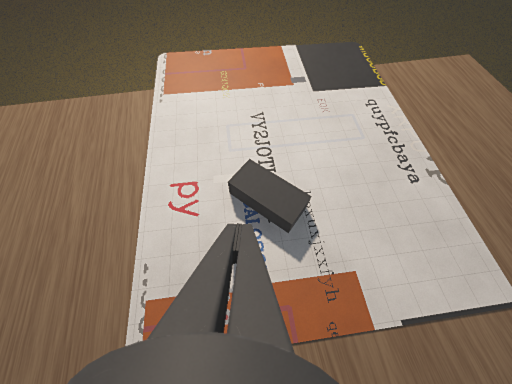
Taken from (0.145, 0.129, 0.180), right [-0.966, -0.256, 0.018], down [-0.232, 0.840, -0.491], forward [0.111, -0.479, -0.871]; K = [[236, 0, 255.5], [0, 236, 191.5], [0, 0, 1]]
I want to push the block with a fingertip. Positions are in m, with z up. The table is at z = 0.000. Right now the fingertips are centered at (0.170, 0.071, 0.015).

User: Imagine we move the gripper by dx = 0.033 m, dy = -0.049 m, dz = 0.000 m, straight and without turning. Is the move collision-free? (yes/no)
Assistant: no
